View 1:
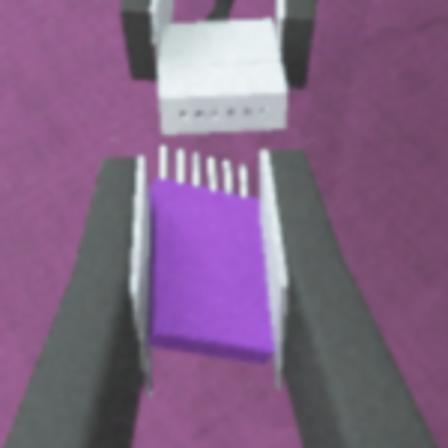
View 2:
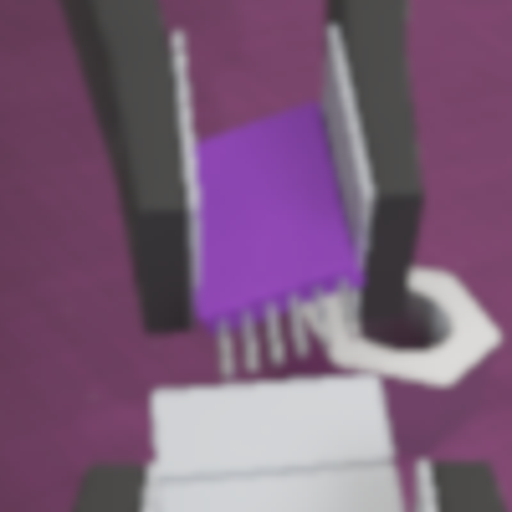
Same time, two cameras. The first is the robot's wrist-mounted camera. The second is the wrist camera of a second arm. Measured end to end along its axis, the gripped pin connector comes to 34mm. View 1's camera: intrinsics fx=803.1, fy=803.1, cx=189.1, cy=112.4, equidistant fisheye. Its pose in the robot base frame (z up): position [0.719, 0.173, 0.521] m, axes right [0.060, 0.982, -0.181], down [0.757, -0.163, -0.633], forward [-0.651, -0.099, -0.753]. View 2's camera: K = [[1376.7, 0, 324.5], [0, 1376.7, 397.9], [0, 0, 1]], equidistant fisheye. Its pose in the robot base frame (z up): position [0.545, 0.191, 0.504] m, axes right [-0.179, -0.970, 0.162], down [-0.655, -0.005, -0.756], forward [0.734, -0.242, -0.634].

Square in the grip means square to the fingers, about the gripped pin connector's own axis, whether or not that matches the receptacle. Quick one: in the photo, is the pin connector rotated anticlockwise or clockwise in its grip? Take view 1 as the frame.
It's rotated clockwise in its grip.

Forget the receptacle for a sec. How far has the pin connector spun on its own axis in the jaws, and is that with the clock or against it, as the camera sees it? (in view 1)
22 degrees with the clock

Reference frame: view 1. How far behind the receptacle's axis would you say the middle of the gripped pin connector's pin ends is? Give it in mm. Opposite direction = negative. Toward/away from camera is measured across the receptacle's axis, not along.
3.0

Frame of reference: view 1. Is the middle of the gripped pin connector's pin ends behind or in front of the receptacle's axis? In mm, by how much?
Behind, 3.0 mm

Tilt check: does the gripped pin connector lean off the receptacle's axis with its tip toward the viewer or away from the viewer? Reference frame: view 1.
Toward

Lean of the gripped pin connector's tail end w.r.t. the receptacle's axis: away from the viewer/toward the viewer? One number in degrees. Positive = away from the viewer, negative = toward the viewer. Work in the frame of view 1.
6

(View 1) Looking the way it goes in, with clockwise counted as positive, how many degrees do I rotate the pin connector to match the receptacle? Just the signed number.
-22

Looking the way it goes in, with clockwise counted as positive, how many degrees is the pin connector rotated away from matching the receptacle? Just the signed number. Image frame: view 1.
+22

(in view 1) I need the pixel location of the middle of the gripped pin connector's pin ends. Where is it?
x=204, y=158

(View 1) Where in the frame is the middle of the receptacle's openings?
x=223, y=113

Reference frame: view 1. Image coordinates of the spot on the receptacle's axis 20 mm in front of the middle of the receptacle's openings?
x=230, y=197

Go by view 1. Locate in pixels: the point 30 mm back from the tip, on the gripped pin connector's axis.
x=210, y=322

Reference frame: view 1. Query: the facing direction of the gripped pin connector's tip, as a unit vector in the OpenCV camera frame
[-0.01, -0.66, 0.75]

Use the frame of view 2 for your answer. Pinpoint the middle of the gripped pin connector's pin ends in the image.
x=290, y=358

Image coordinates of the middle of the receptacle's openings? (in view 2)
x=264, y=407

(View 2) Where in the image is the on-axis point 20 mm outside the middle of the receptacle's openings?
x=242, y=240

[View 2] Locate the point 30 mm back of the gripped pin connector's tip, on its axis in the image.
x=258, y=158

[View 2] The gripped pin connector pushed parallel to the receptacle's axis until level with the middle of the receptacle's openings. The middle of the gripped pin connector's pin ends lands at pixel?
x=300, y=423

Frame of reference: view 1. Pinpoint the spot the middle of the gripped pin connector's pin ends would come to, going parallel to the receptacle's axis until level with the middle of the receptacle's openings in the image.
x=202, y=129

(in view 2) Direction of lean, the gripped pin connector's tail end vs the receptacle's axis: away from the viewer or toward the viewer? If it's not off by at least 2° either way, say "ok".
Away

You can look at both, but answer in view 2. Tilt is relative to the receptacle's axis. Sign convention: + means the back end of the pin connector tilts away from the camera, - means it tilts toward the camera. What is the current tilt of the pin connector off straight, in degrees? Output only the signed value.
+6
